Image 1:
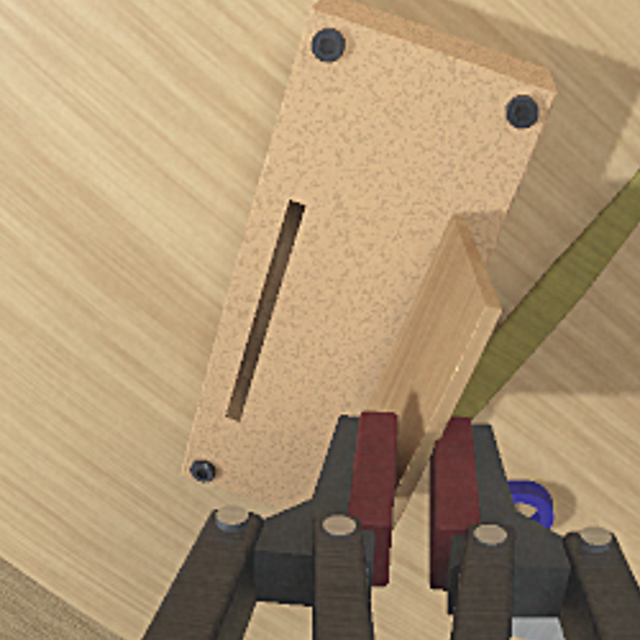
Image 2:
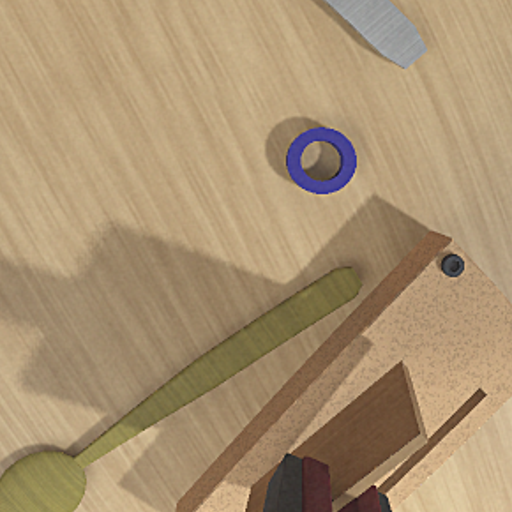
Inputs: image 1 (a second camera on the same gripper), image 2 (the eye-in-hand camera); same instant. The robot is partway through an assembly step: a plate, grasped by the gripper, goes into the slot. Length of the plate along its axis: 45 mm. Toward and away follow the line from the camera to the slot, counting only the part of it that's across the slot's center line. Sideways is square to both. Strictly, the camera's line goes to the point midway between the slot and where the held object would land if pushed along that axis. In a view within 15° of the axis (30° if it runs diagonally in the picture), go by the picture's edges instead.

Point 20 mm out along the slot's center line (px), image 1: [241, 369]
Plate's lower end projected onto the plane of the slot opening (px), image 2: [323, 423]
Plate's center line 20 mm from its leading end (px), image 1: [410, 385]
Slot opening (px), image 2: [414, 459]
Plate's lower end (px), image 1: [404, 338]
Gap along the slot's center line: 4.1 mm
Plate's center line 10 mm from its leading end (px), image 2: [324, 445]
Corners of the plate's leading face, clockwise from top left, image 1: [452, 213], [465, 217], [361, 449], [349, 445]
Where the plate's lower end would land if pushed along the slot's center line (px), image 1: [405, 328]
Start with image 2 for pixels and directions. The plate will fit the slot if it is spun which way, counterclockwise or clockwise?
counterclockwise
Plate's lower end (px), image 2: [325, 429]
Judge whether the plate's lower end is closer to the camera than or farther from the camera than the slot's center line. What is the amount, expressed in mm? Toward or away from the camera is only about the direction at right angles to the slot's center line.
24.5 mm closer
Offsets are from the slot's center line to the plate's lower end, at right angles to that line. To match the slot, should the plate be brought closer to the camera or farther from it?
Farther
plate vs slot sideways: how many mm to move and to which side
20.8 mm, right
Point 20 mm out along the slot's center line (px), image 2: [432, 491]
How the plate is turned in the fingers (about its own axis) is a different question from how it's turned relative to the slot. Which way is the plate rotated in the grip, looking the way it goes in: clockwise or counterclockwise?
clockwise
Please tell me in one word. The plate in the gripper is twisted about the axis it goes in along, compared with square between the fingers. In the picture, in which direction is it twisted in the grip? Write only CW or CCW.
CW
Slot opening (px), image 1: [261, 319]
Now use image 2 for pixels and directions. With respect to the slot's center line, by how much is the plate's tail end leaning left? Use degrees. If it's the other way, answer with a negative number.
9
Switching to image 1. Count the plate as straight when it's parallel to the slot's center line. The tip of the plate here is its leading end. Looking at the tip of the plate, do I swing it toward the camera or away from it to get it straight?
Toward
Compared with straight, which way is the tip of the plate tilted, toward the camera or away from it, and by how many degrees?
Away from the camera, 7°
